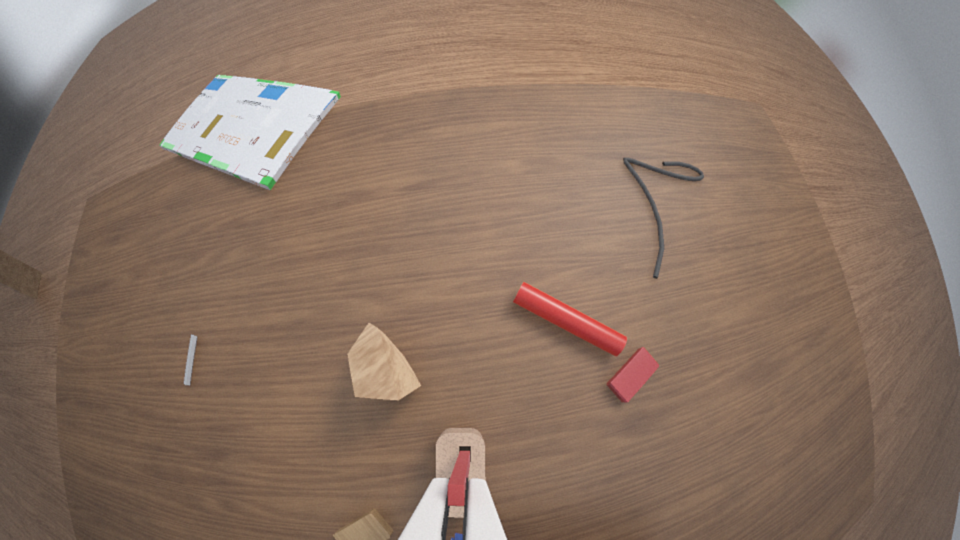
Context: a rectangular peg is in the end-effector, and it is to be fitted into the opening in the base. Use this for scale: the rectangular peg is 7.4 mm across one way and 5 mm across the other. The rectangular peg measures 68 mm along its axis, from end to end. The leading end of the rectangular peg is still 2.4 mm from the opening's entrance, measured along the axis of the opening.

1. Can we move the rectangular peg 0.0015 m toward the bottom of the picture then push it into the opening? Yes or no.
No. That move goes the wrong way. Tilt the rectangular peg's back end 2 deg to the right, pivoting on its tip. Move the rectangular peg 0.0015 m toward the top of the picture. Then guide it straight in.
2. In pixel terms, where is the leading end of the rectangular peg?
(465, 457)
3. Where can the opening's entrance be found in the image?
(464, 454)
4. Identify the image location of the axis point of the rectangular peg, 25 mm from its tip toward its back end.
(462, 468)
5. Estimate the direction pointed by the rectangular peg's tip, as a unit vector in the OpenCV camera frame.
[0.00, 0.34, 0.94]
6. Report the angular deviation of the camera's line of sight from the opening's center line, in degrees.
10
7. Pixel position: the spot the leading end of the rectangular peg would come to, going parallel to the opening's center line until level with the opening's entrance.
(465, 457)
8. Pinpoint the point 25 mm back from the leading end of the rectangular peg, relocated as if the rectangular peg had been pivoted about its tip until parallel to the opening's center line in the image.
(464, 468)
